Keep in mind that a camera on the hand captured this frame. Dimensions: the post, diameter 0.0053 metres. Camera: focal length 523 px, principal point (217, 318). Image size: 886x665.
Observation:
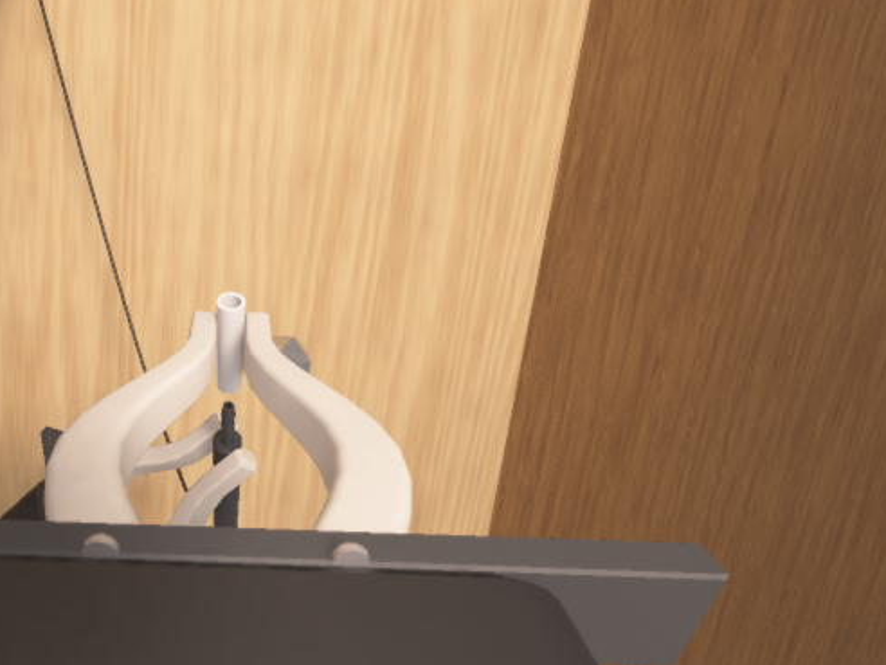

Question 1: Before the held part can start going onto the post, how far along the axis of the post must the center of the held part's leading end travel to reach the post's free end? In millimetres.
11 mm

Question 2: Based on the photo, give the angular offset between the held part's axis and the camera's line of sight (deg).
38.9°

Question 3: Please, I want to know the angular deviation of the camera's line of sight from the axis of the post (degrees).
36.7°

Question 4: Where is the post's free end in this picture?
(228, 405)

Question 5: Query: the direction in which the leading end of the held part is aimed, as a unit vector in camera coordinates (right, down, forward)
[0.00, 0.72, 0.69]

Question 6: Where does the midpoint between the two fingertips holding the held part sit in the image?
(230, 325)

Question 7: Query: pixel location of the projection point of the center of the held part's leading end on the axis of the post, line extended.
(229, 385)

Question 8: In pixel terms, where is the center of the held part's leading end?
(229, 385)

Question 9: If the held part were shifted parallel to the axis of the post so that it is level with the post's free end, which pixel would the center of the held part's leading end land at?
(228, 405)

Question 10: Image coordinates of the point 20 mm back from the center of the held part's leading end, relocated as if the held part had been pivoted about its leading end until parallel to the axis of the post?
(230, 342)
